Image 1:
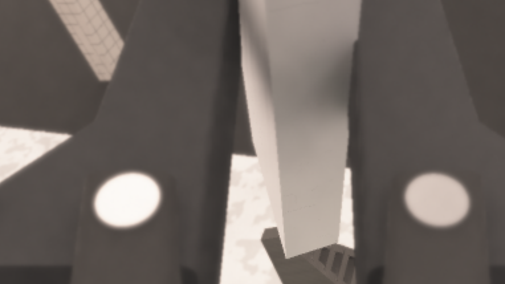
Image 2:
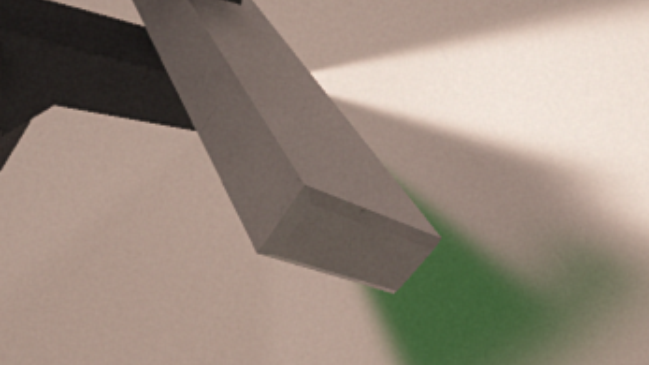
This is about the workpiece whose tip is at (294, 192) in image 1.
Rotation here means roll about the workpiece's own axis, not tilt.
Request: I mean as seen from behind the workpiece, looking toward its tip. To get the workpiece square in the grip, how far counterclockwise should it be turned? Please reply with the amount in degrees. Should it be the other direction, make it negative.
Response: -17
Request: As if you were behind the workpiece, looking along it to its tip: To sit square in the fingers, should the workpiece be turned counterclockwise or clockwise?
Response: clockwise
